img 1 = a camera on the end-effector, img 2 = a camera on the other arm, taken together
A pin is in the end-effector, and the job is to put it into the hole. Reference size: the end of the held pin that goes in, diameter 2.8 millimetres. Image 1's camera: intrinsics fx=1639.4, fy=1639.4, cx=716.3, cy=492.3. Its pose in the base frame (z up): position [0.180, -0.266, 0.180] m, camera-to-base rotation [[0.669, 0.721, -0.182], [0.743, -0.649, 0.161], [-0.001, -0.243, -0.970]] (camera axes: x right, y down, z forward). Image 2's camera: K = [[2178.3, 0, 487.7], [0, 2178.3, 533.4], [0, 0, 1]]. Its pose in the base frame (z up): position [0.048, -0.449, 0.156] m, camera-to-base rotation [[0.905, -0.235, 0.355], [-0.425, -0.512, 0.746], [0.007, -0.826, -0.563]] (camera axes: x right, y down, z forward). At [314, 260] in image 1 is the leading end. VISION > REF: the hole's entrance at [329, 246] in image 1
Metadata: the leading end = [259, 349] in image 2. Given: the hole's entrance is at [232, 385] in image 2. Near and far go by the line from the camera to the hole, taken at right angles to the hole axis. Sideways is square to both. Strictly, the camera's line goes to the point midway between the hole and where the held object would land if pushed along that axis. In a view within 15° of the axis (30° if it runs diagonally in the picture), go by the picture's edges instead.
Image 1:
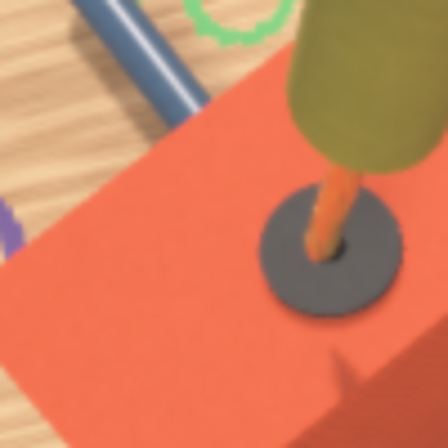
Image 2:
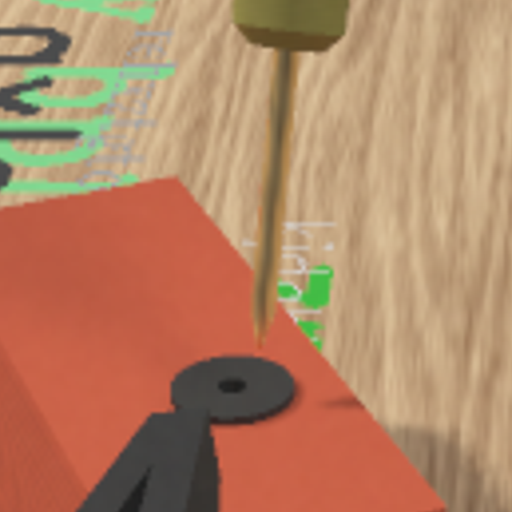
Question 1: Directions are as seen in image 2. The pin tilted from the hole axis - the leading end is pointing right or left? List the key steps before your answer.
Leading end at [259, 349]
30 mm back along its center line: [285, 64]
If it were straight, that would be at [243, 84]
The difference has a component of 45.0 px right
At about 9.94 px/mm, that's 45.0 / 9.94 = 4.5 mm
Its top leans asin(4.5 / 30) = 9° that way, so its leading end points left
So: Left
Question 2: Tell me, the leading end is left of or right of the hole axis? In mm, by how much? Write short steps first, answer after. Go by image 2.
Leading end at [259, 349], hole at [232, 385]
Gap along the axis ≈ 5.1 mm
Pushed straight in, it lands at [261, 390]
Its miss has a component of 28.9 px right
Scale that way ≈ 9.29 px/mm
Offset = 28.9 / 9.29 = 3.1 mm
So: Right, 3.1 mm
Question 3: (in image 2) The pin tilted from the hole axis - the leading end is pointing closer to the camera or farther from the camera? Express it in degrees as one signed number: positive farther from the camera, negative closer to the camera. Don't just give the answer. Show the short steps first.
If it were straight, the pin would be seen about 61° from end-on
It's seen about 79° from end-on
Its top leans 79 - 61 = 18° farther from the camera, so its leading end points closer to the camera
So: -18
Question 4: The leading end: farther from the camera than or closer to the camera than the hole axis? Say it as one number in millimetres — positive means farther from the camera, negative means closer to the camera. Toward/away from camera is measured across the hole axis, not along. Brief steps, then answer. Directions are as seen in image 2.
Image 2: leading end at [259, 349], hole at [232, 385]
Image 1: leading end at [314, 260], hole at [329, 246]
Let g be the gap along the axis, d the offset away from image 2's camera, and s the offset to the right in image 2
s ≈ 3.1 mm
In image 2 it looks 3.7 mm out along the axis: 0.86 g + 0.5 d = 3.7
In image 1 it looks -1.8 mm across the axis (right is positive): 0.99 d - 0.13 s = -1.8
Solving: g = 5.1 mm, d = -1.4 mm
So: -1.4
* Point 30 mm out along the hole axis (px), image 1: [239, 93]
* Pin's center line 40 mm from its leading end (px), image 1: [383, 57]
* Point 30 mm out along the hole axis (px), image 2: [214, 128]
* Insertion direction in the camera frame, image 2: [-0.01, 0.83, 0.56]
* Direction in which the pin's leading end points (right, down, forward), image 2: [-0.12, 0.96, 0.26]
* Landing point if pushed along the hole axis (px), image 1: [327, 280]
